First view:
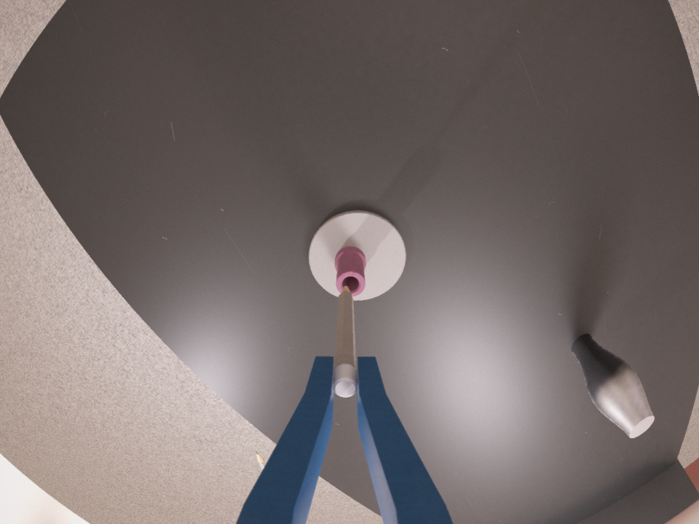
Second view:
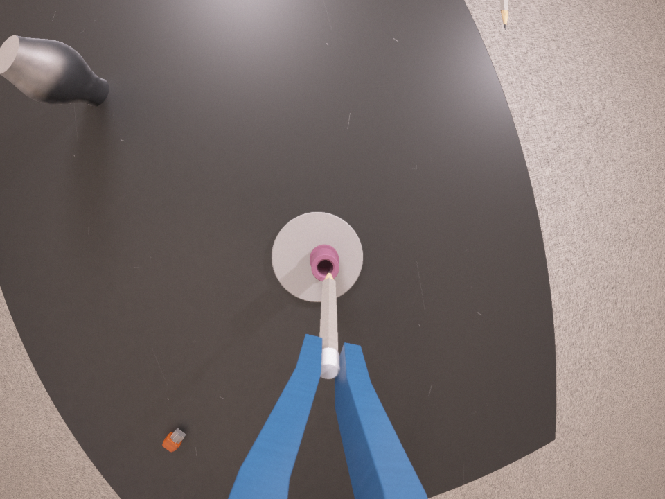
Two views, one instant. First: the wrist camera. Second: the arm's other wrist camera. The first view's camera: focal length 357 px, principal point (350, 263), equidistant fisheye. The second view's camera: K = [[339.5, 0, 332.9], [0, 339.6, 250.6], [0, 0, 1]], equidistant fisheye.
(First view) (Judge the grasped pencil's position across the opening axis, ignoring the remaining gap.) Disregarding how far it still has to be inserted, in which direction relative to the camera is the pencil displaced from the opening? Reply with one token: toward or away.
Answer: toward

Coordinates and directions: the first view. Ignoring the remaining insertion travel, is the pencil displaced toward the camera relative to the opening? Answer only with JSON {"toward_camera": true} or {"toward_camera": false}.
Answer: {"toward_camera": true}

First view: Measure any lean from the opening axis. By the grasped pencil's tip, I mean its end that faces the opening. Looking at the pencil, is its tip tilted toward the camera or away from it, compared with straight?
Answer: away

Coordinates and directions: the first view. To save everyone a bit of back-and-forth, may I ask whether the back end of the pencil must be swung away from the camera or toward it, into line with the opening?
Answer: Away

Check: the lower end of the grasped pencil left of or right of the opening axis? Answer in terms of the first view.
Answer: left
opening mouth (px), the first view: (350, 284)
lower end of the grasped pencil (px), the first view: (346, 284)
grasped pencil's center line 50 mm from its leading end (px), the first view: (345, 316)
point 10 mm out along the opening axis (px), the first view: (350, 291)
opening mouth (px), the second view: (325, 268)
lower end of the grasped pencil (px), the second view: (329, 272)
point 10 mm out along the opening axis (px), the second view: (325, 271)
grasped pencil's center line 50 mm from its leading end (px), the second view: (328, 302)
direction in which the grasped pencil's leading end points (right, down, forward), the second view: [-0.01, -0.29, 0.96]
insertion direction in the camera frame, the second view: [-0.05, -0.15, 0.99]
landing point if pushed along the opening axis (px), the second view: (329, 271)
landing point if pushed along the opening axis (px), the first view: (346, 282)

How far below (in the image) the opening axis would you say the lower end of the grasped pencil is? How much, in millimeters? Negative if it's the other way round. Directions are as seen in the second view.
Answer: 2.1

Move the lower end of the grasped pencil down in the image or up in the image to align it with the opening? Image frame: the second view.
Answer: up
